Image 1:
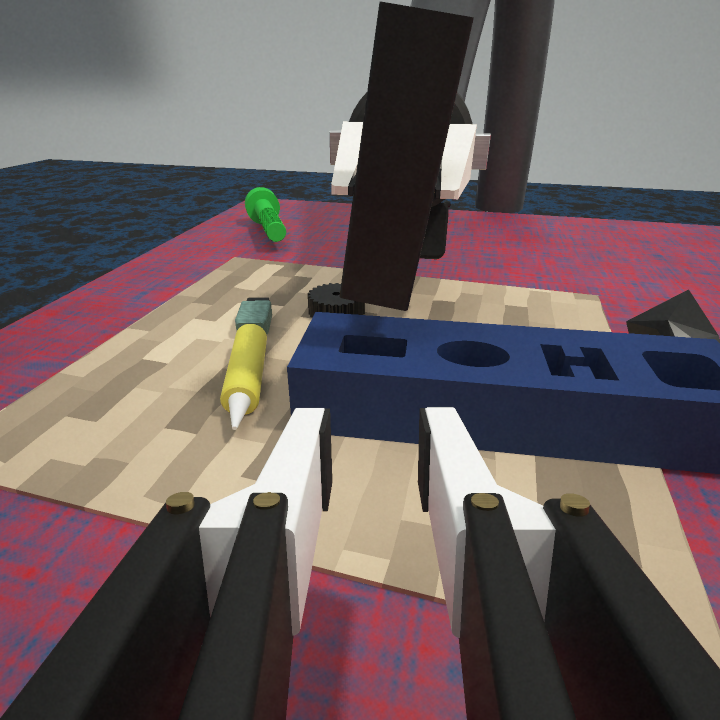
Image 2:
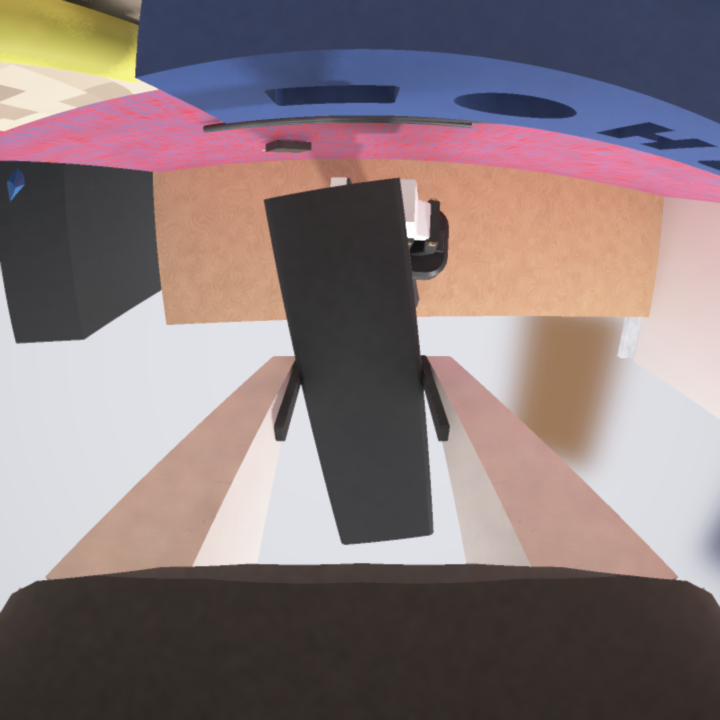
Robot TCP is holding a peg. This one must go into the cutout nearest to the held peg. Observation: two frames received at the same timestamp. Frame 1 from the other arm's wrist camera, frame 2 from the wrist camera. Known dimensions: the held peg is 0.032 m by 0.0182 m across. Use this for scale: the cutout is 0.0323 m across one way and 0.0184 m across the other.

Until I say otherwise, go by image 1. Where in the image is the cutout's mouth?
(373, 345)
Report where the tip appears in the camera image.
(375, 296)
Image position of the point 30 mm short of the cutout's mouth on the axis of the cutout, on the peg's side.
(374, 288)
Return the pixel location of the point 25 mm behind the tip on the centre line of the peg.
(384, 245)
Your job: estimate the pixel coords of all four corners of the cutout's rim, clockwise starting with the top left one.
(344, 334), (407, 339), (405, 357), (337, 352)
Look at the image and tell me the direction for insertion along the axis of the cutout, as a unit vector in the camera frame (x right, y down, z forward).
[-0.01, 0.86, 0.52]
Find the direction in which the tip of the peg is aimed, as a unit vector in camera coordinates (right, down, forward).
[-0.15, 0.83, 0.54]
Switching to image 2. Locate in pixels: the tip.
(332, 187)
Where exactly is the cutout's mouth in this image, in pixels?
(333, 95)
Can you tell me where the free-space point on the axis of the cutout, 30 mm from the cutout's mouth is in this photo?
(333, 207)
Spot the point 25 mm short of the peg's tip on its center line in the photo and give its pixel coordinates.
(348, 283)
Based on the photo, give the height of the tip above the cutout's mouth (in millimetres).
24.9
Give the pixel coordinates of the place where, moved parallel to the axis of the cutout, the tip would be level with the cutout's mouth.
(332, 92)
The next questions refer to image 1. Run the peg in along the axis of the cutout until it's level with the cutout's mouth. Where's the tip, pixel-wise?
(374, 342)
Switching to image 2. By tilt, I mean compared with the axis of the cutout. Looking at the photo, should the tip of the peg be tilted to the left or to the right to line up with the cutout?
To the right.
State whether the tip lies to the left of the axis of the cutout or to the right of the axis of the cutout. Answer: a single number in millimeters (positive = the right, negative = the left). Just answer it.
-0.2
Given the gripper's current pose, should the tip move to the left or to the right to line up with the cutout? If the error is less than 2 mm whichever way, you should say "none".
none
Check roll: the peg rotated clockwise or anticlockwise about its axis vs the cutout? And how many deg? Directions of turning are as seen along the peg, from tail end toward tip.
0°
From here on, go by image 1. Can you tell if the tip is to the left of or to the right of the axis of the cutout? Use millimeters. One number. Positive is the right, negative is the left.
+0.3
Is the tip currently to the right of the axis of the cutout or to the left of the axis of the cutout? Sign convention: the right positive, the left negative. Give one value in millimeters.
+0.3
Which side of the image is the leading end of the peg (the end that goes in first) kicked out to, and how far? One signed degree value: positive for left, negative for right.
8°
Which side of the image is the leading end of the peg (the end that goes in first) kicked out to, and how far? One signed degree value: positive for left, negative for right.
8°
